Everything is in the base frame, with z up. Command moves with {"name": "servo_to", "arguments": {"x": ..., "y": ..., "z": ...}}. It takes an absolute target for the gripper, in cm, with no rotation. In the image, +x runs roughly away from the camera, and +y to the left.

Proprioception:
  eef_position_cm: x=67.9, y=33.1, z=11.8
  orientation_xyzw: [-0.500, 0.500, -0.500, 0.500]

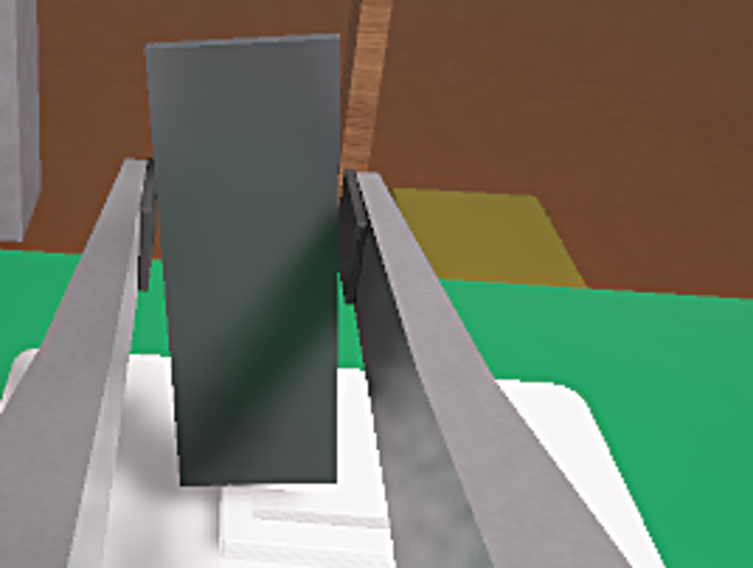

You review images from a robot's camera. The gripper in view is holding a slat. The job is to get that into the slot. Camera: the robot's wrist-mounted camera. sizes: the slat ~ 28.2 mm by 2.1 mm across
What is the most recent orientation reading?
[-0.500, 0.500, -0.500, 0.500]
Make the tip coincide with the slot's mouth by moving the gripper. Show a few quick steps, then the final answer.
Now at x=67.9, y=33.1, z=11.8
Move by x=0.0, y=-1.4, z=-0.7
x: 67.9 + 0.0 = 67.9
y: 33.1 - 1.4 = 31.7
z: 11.8 - 0.7 = 11.1
So: {"name": "servo_to", "arguments": {"x": 67.9, "y": 31.7, "z": 11.1}}
